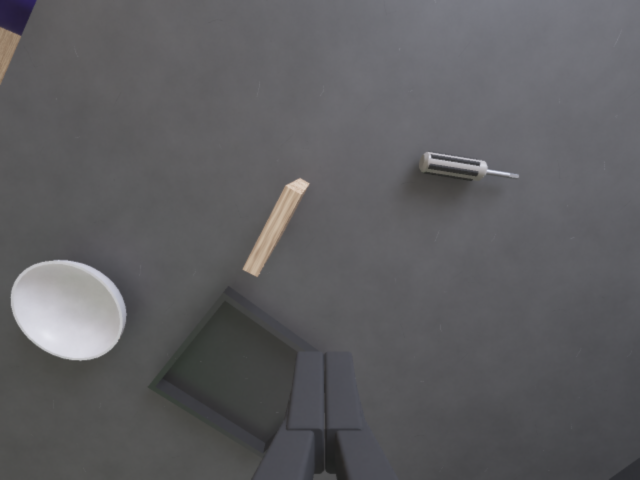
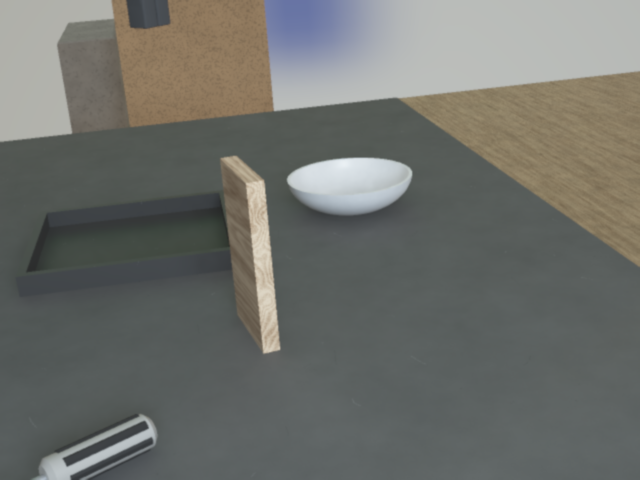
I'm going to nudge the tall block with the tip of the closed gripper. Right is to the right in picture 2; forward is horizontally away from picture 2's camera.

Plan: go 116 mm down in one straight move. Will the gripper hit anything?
No
